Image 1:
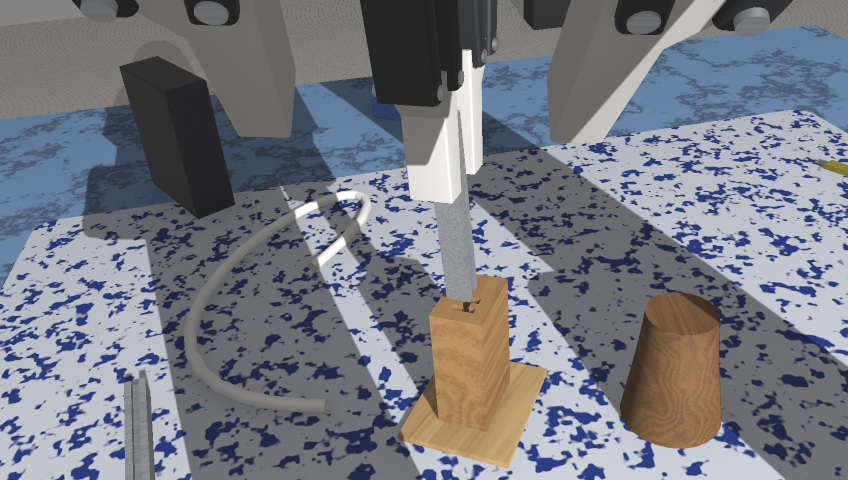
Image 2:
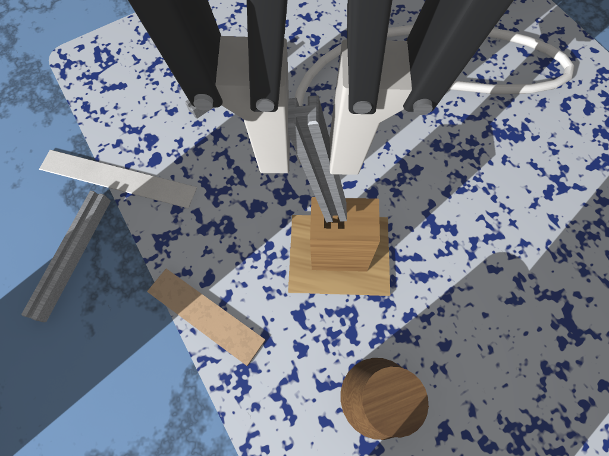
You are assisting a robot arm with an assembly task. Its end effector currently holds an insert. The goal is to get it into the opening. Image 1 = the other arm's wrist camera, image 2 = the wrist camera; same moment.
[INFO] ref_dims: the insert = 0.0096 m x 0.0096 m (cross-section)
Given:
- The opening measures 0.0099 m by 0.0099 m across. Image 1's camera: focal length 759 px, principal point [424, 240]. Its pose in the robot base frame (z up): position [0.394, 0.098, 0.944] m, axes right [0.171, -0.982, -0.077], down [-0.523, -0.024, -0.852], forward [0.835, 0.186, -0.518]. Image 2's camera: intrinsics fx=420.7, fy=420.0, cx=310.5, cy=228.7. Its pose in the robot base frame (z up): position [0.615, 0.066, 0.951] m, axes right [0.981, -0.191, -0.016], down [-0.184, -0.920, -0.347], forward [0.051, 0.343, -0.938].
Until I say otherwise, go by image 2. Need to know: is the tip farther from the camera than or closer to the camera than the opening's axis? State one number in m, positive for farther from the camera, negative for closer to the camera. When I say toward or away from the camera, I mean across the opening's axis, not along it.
+0.002
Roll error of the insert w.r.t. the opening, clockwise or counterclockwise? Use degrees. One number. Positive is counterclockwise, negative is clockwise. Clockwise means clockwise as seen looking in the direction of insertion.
+2
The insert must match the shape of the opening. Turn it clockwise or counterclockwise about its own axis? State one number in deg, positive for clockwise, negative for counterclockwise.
+2
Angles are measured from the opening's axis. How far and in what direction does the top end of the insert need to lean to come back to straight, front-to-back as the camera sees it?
2° away from the camera
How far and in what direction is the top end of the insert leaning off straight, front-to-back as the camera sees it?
2° toward the camera
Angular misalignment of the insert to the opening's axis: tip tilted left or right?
Right
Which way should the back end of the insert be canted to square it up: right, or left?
It should be canted right.
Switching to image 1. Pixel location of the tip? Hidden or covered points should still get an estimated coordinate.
[462, 292]
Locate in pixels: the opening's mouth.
[465, 304]
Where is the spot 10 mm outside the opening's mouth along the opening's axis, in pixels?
[464, 283]
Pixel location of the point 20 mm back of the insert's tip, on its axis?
[457, 255]
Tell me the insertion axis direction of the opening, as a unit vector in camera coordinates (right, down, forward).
[0.08, 0.85, 0.52]
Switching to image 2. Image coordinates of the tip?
[336, 212]
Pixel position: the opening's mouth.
[334, 219]
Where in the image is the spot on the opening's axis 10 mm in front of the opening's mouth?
[335, 210]
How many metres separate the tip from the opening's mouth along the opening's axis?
0.005 m
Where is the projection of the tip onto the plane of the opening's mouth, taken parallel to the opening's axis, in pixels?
[336, 216]
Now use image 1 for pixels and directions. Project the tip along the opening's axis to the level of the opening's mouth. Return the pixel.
[462, 302]
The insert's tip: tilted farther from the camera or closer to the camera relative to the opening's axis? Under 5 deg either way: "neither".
Farther
